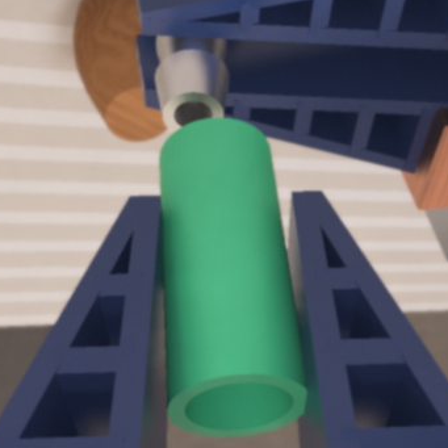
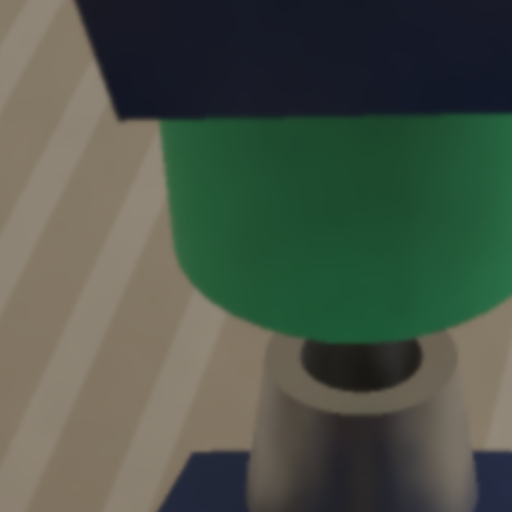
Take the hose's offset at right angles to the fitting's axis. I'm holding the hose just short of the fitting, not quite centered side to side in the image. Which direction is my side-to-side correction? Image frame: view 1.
Leftward.

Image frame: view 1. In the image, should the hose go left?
Yes

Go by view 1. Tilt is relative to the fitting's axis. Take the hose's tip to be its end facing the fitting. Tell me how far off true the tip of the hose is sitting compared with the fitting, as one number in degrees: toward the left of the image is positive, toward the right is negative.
2°
